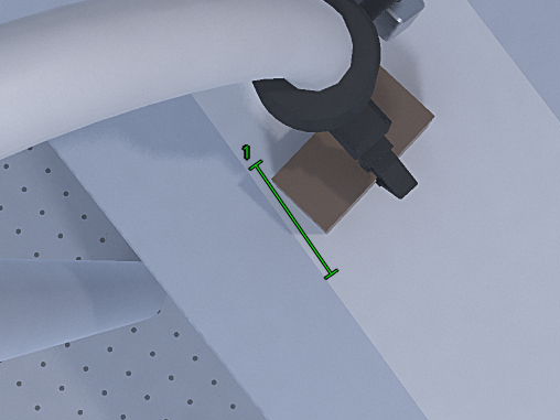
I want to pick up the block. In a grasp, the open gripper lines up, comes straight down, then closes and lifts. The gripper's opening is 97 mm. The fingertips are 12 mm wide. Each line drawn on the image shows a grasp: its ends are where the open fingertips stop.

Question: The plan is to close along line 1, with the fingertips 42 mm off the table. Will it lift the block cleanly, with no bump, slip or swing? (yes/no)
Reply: no
